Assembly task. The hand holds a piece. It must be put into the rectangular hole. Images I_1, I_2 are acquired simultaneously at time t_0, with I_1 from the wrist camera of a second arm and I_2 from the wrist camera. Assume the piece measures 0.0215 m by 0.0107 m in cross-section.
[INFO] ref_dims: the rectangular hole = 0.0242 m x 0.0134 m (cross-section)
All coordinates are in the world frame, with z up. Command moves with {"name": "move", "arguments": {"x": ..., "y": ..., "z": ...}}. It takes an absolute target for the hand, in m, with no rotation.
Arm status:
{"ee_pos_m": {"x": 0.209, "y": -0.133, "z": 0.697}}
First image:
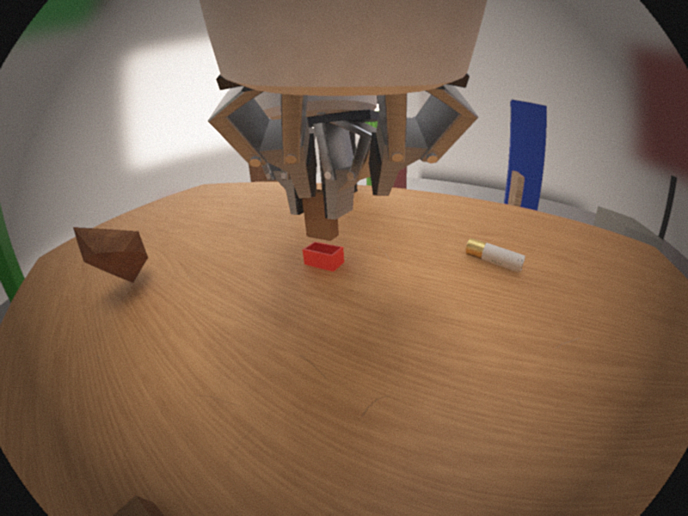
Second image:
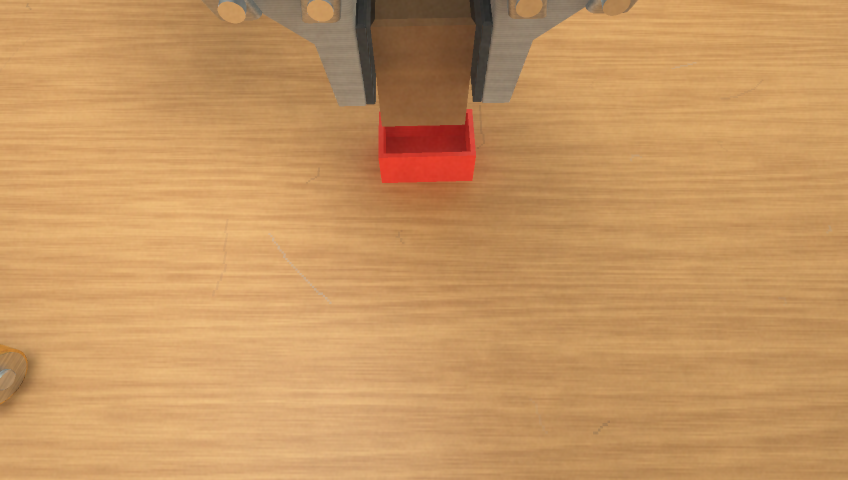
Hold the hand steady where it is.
{"name": "move", "arguments": {"x": 0.209, "y": -0.133, "z": 0.697}}
